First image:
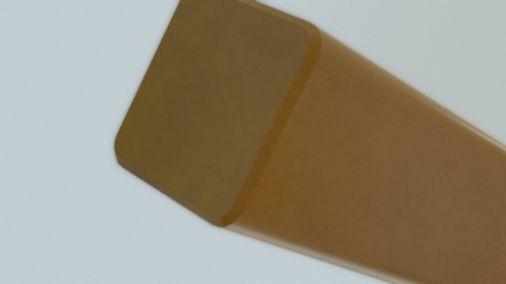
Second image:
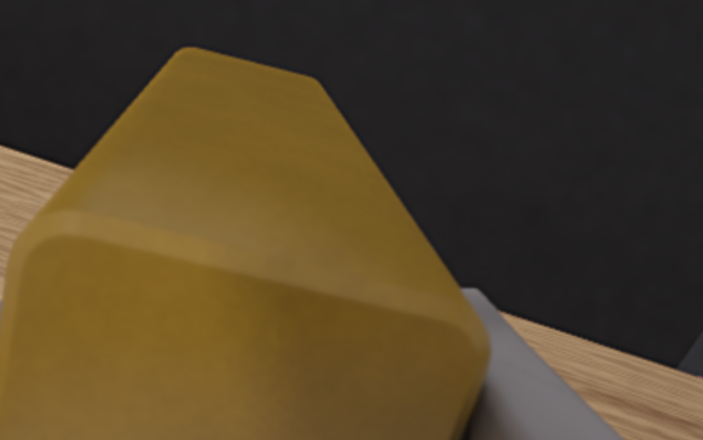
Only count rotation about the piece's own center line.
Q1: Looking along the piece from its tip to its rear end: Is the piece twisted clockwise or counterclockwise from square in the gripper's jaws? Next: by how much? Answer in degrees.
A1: Counterclockwise, 16°

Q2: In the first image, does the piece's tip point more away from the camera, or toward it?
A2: Toward
